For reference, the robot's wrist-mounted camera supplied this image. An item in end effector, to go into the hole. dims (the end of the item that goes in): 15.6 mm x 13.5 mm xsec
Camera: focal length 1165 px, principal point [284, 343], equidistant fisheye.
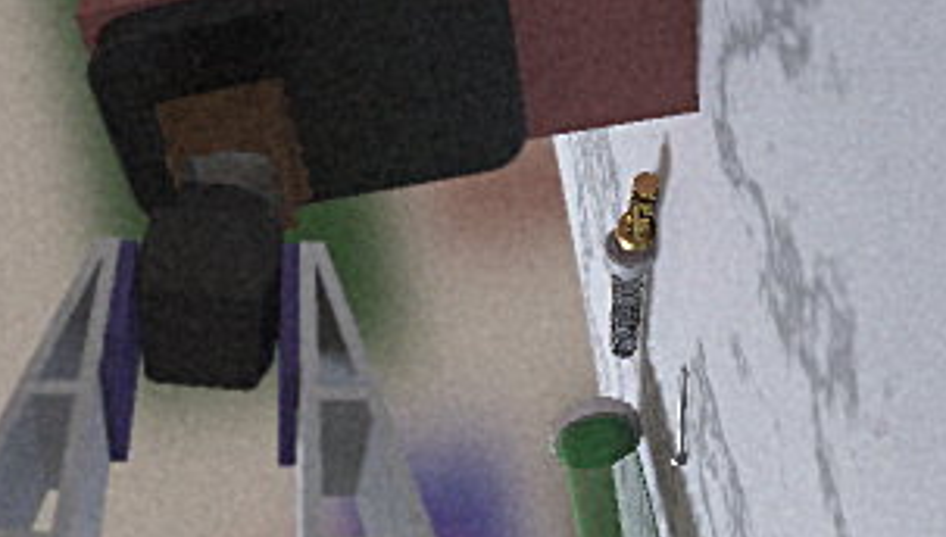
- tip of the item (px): [226, 225]
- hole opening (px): [233, 193]
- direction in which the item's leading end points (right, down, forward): [0.09, -0.66, 0.75]
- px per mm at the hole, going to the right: 6.3
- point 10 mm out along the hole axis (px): [231, 232]
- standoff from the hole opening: 9.2 mm
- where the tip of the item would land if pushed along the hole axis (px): [228, 190]
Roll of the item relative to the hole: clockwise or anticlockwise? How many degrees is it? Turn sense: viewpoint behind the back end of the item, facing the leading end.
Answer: clockwise, 15°
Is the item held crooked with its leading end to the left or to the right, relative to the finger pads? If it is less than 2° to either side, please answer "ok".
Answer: right
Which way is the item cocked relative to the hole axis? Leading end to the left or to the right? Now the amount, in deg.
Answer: right, 5°
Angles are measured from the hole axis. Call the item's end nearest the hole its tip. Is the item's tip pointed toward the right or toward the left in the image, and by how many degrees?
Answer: Toward the right, 5°
